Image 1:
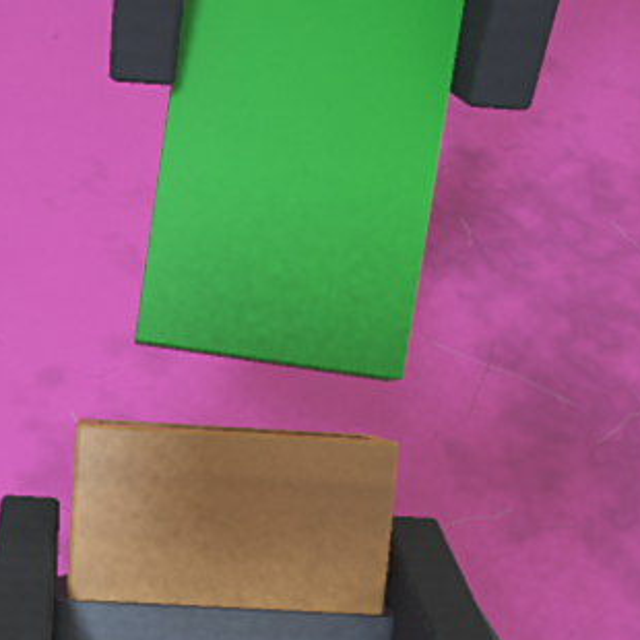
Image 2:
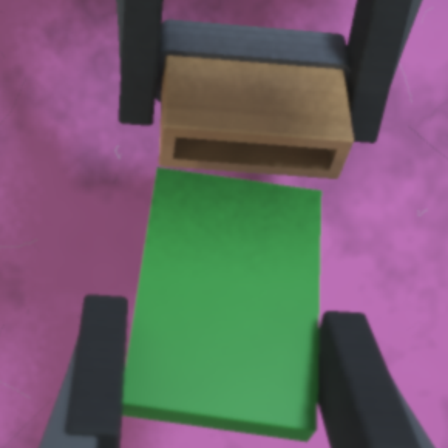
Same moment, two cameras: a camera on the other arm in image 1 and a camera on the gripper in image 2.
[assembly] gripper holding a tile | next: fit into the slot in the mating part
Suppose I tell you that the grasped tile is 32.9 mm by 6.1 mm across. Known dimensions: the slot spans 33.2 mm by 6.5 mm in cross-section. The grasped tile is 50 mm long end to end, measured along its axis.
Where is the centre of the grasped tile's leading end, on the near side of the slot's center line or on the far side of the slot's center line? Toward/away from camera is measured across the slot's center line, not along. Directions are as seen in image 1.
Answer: Far side

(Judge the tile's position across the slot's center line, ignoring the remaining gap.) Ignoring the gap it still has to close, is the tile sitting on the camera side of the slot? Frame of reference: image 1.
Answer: No

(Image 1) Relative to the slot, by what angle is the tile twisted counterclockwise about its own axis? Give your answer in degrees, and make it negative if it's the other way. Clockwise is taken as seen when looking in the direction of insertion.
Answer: 0

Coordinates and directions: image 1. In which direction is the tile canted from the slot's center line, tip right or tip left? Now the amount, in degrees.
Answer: Left, 4°

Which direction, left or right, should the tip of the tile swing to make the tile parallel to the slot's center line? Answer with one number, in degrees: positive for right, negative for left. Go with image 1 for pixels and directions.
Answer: 4
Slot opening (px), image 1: (232, 429)
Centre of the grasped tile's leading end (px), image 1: (265, 361)
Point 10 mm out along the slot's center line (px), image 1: (238, 348)
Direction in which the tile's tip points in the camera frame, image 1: [-0.14, 0.99, 0.07]
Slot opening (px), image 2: (254, 154)
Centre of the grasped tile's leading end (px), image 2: (236, 187)
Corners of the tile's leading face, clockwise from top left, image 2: (156, 166), (321, 189), (314, 207), (154, 185)
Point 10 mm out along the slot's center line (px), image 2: (255, 191)
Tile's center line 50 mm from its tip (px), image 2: (215, 422)
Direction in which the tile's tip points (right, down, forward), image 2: [0.12, -0.86, 0.49]
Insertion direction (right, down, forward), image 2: [0.03, -0.84, 0.55]
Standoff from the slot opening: 0.9 cm
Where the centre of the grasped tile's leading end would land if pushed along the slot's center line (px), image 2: (235, 156)
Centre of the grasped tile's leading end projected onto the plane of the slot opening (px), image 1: (260, 430)
